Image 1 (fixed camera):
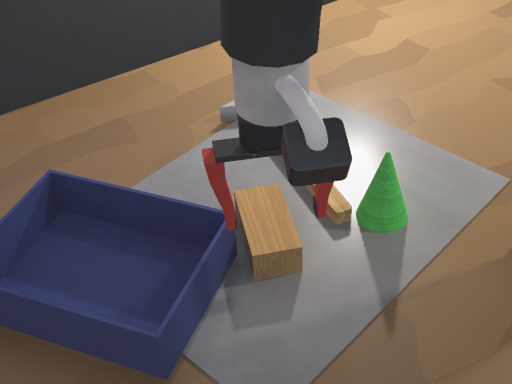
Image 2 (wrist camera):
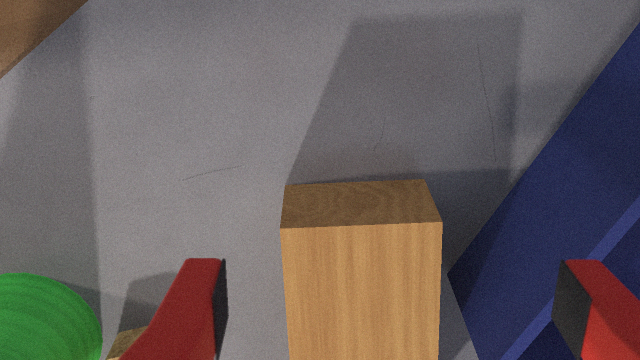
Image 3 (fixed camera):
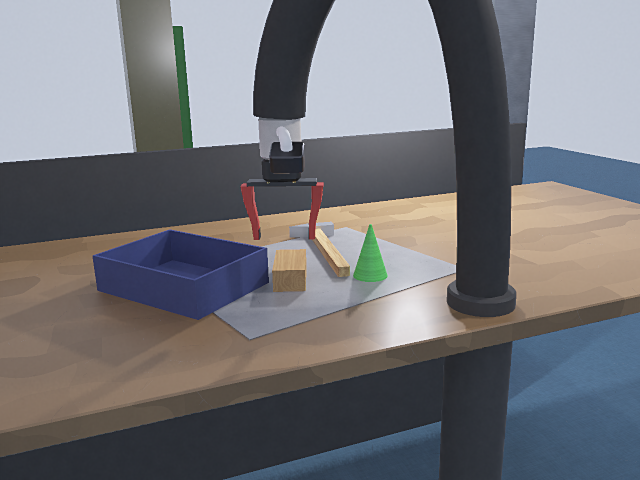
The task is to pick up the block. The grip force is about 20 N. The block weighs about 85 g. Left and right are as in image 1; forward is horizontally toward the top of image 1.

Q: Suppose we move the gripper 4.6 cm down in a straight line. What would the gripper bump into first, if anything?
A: Nothing
